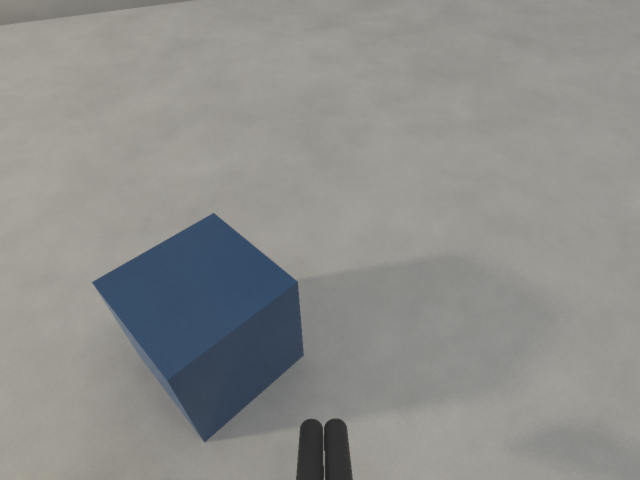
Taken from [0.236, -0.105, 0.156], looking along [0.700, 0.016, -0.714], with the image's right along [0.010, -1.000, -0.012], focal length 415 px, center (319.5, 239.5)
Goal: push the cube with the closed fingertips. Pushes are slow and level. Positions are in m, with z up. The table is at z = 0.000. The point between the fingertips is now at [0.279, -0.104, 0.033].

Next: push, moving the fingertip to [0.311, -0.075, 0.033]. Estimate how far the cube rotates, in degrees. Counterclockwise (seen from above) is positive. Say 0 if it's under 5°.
0
